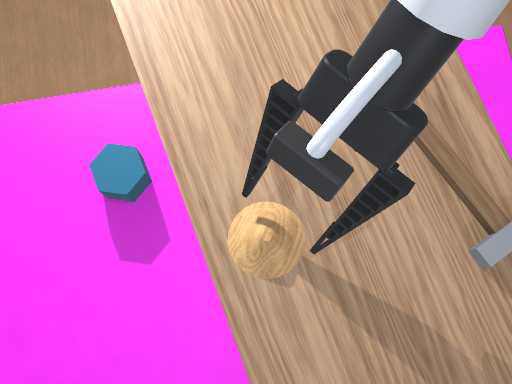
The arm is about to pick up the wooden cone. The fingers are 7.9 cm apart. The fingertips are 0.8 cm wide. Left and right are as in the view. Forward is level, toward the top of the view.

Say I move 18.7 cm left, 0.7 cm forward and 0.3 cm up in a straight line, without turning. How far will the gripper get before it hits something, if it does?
About 10.5 cm
